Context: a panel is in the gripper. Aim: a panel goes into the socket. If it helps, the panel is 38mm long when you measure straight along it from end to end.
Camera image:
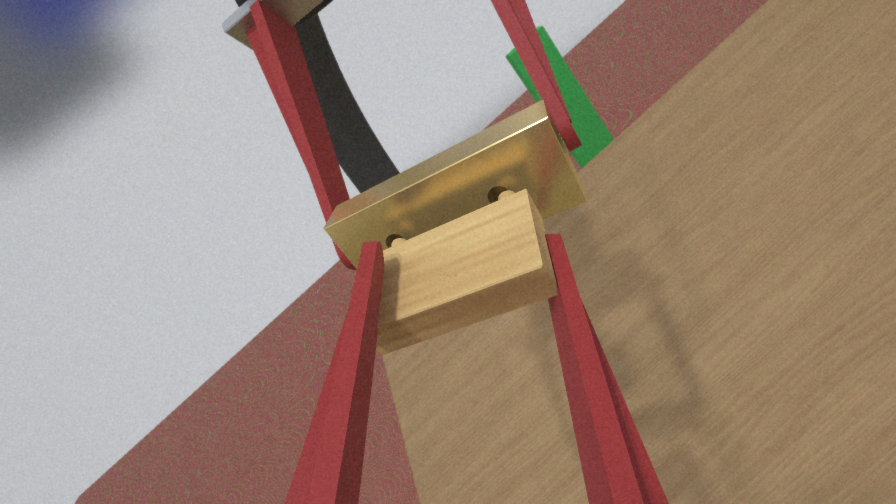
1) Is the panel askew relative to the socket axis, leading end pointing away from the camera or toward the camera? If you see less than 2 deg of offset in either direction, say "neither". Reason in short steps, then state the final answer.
Leading end at (451, 221)
30 mm back along its center line: (453, 291)
If it were straight, that would be at (442, 279)
The difference has a component of 11.1 px away from the camera
At about 2.84 px/mm, that's 11.1 / 2.84 = 3.9 mm
Its rear end leans asin(3.9 / 30) = 7° that way, so its leading end points toward the camera
=> toward
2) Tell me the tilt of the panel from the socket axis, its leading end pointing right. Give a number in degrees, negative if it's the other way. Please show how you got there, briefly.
Leading end at (451, 221)
30 mm back along its center line: (453, 291)
If it were straight, that would be at (442, 279)
The difference has a component of 13.4 px right
At about 3.68 px/mm, that's 13.4 / 3.68 = 3.6 mm
Its rear end leans asin(3.6 / 30) = 7° that way, so its leading end points left
=> -7
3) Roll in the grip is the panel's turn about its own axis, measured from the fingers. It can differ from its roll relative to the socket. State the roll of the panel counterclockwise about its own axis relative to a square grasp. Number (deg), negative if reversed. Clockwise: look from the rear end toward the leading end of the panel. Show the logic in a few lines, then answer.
Across its leading end, its midline runs from (393, 246) to (516, 193)
Square in the fingers, that would run from (382, 224) to (522, 218)
So it's rolled about 26° counterclockwise
=> 26
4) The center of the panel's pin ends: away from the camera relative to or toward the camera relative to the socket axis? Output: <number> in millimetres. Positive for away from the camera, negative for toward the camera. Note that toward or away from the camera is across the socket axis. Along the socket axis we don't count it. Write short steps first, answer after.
Leading end at (451, 221), socket at (444, 220)
Gap along the axis ≈ 2.0 mm
Pushed straight in, it lands at (452, 218)
Its miss has a component of 3.6 px toward the camera
Scale that way ≈ 2.63 px/mm
Offset = 3.6 / 2.63 = 1.4 mm
=> -1.4
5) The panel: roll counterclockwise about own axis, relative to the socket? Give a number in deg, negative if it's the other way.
-1
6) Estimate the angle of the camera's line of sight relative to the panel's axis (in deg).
40 deg
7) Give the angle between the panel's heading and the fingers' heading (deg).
0 deg
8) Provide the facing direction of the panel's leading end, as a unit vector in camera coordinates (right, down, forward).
[0.00, -0.69, 0.72]
